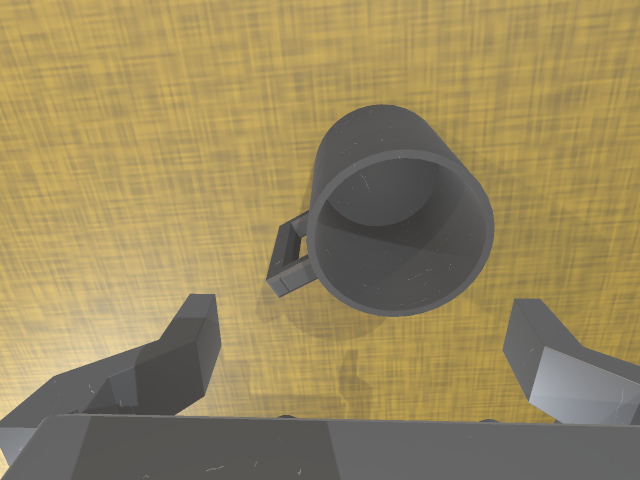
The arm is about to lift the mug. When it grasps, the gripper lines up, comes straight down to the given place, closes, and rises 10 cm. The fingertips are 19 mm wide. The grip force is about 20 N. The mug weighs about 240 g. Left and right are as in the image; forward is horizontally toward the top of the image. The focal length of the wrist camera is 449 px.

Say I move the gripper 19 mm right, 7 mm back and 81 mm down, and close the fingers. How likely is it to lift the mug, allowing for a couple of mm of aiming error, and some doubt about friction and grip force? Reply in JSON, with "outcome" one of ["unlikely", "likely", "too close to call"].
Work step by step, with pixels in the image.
Open fingertips: (300, 228) and (486, 230)
Their height above the table: 79 mm
Way in: clear.
The fingers overlap it by 18 mm from their tips.
Width at the pads: 78 mm
Once gripped, the pads press on it head-on.
Weight: about 240 g
Center of mass: (375, 199), 7 mm horizontally from the middle of where it's gripped
The pads can hold that.
Answer: {"outcome": "likely"}

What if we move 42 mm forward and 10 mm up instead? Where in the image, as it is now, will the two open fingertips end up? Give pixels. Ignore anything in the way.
(191, 205) and (556, 209)

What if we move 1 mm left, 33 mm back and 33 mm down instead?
(242, 337) and (460, 341)

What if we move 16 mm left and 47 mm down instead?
(204, 247) and (424, 250)

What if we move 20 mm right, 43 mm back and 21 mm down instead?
(293, 377) and (520, 381)
